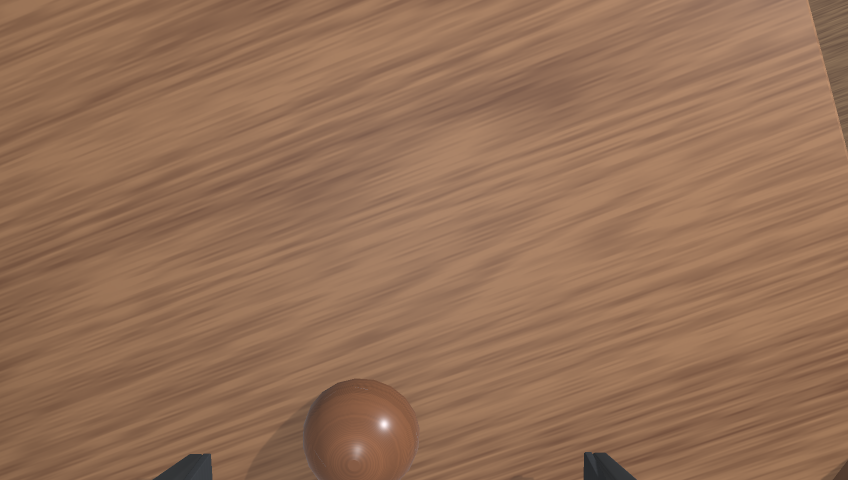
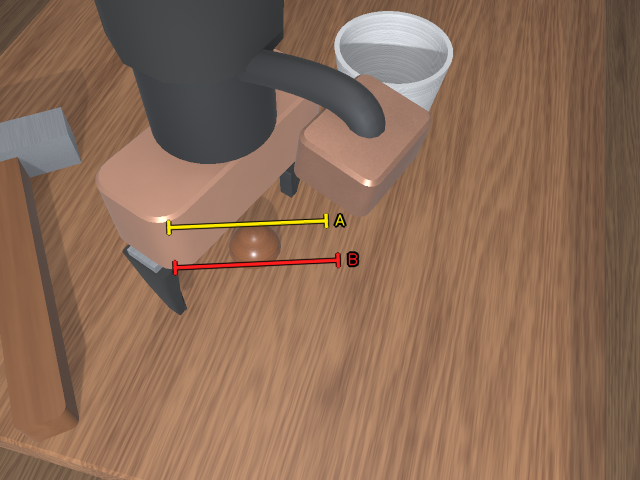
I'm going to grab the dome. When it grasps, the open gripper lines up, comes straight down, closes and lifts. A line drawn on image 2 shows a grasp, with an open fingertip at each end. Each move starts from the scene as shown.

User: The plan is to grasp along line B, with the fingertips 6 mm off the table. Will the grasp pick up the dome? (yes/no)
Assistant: no

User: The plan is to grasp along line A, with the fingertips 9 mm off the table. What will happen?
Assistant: It slips out as the fingers close.
